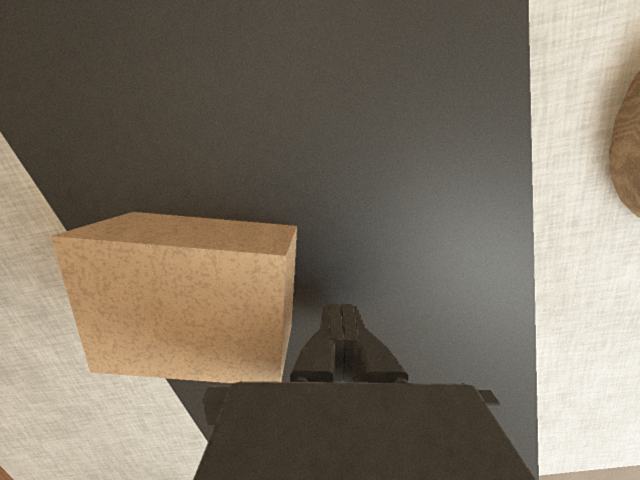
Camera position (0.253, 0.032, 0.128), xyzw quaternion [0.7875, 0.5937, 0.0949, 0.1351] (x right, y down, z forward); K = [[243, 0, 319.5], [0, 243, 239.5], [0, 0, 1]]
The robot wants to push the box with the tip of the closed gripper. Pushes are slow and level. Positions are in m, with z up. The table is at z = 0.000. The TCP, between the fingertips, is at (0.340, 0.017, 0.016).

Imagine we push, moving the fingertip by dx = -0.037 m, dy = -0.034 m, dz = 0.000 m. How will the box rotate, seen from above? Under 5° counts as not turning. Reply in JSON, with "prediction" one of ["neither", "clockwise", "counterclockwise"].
{"prediction": "counterclockwise"}

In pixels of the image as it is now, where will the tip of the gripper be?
(259, 280)

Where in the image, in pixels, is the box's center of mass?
(201, 293)

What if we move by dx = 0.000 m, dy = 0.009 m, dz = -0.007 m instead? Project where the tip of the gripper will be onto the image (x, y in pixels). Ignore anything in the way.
(353, 311)

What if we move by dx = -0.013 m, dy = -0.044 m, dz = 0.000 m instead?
(257, 321)

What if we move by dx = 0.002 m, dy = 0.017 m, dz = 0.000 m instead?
(371, 318)

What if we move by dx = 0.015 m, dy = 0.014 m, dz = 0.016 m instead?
(376, 360)
